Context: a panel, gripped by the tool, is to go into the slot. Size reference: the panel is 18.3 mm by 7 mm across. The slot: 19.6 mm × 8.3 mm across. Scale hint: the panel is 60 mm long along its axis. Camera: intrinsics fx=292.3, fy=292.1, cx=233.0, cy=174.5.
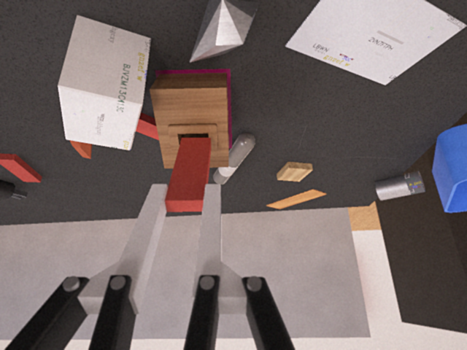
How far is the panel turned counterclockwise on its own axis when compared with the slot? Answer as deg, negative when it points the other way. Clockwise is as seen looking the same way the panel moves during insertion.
-1
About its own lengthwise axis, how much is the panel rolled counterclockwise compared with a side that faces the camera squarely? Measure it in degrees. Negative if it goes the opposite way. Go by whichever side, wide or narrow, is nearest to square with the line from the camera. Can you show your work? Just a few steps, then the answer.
Across its tip, its midline runs from (182, 142) to (211, 142)
Square to the camera, that would run from (182, 139) to (210, 145)
So it's rolled about 13° counterclockwise
Final answer: +13
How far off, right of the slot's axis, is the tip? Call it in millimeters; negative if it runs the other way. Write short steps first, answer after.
Tip at (196, 142), slot at (193, 139)
Gap along the axis ≈ 4.0 mm
Pushed straight in, it lands at (197, 139)
Its miss has a component of 3.7 px right
Scale that way ≈ 1.57 px/mm
Offset = 3.7 / 1.57 = 2.4 mm
Final answer: +2.4
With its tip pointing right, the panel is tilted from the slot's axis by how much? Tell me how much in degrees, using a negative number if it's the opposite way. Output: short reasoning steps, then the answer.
Tip at (196, 142)
50 mm back along its center line: (187, 192)
If it were straight, that would be at (187, 192)
The difference has a component of 0.0 px left
At about 2.05 px/mm, that's 0.0 / 2.05 = 0.0 mm
Its rear end leans asin(0.0 / 50) = 0° that way
Final answer: 0
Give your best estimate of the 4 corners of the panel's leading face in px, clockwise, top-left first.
(181, 137), (210, 137), (211, 147), (182, 147)
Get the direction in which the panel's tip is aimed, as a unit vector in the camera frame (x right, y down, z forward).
[-0.01, -0.58, 0.81]
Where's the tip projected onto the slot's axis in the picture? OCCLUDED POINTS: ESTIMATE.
(192, 142)
